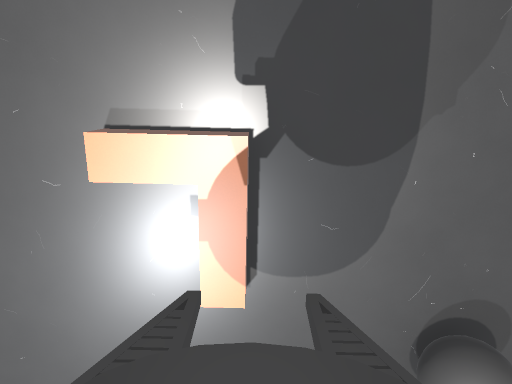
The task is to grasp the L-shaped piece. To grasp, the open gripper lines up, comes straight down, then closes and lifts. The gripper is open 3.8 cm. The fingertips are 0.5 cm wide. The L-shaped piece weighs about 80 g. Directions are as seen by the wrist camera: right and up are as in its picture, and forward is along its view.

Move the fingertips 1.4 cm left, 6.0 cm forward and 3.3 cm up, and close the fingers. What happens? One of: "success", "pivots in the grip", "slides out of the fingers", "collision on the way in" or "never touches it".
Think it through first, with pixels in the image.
Open fingertips: [193, 201] and [263, 203]
Their height above the table: 1.7 cm
Way in: clear.
The fingers overlap it by 0.5 cm from their tips.
Width at the pads: 2.5 cm
Once gripped, the pads press on it head-on.
Weight: about 80 g
Center of mass: [197, 197], 1.4 cm horizontally from the middle of where it's gripped
The pads can hold that.
Answer: success

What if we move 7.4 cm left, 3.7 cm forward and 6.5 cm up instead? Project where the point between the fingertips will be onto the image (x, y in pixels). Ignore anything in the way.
[97, 136]

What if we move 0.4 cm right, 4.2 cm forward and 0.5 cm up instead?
[262, 260]

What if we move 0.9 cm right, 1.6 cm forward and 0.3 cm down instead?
[275, 293]

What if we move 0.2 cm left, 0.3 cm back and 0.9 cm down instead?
[246, 326]
